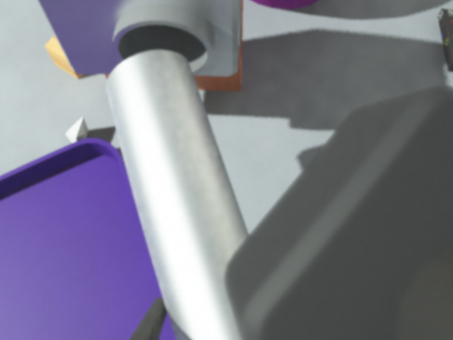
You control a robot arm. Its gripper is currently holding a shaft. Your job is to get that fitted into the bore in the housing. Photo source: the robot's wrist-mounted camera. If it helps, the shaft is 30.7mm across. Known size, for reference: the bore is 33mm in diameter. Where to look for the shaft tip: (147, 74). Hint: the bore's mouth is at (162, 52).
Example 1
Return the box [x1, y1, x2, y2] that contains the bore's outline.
[118, 24, 207, 76]
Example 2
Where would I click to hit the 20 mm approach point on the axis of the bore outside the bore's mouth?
(155, 99)
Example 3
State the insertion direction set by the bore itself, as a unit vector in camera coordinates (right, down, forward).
[0.05, -0.95, 0.29]
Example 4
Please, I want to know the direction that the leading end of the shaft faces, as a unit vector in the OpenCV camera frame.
[-0.32, -0.91, 0.27]
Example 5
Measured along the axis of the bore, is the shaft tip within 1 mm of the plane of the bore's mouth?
no
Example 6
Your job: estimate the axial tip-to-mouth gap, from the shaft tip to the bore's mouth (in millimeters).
10.8
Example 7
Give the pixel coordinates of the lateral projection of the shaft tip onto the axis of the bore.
(158, 76)
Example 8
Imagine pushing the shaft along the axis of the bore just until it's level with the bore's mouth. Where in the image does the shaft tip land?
(151, 49)
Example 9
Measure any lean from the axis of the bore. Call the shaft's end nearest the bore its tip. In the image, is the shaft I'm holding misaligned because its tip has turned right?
No
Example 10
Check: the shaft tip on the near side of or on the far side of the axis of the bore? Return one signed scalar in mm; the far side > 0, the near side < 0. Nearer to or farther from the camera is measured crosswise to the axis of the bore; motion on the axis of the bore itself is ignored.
-0.8
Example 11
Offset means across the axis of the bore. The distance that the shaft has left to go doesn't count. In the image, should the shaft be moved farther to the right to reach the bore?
Yes
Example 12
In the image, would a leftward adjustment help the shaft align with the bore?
No
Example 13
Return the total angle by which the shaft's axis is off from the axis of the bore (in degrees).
21
